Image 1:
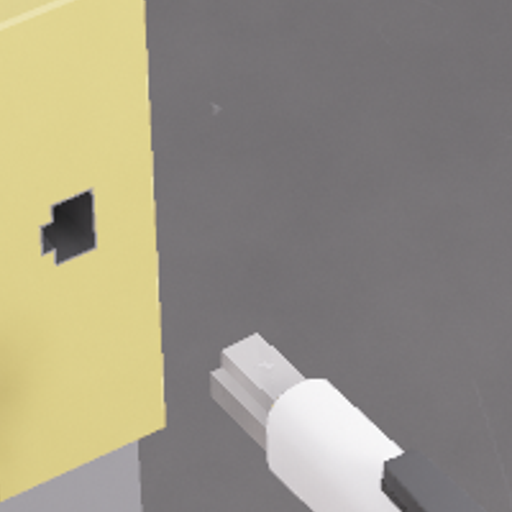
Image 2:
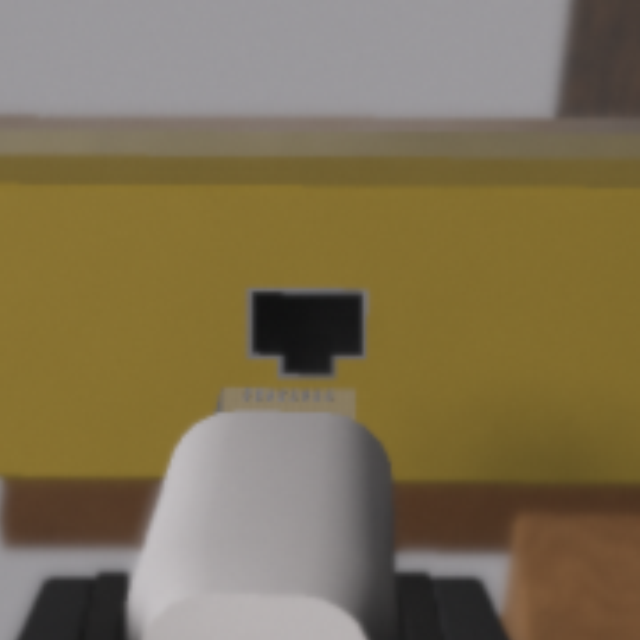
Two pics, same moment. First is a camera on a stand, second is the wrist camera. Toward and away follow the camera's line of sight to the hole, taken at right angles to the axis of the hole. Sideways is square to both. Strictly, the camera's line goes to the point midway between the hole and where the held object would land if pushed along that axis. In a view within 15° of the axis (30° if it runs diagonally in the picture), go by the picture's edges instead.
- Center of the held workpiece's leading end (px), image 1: (239,369)
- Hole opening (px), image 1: (73,227)
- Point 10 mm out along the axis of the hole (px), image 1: (105,262)
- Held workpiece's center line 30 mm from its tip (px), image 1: (358,483)
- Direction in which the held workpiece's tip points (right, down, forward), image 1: [-0.53, -0.56, 0.64]
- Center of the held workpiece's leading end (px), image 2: (288,424)
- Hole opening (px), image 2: (307,323)
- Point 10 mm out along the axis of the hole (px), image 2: (306,351)
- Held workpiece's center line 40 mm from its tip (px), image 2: (264,605)
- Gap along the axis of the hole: 43.2 mm
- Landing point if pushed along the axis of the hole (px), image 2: (295,290)
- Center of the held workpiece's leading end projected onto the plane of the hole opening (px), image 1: (93,212)

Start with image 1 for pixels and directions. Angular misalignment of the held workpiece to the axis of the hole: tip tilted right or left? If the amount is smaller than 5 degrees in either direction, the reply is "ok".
ok

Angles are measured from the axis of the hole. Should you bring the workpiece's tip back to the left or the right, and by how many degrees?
The right, 3°

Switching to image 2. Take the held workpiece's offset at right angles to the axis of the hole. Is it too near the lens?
Yes

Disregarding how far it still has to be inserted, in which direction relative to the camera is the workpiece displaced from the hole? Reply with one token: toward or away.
toward
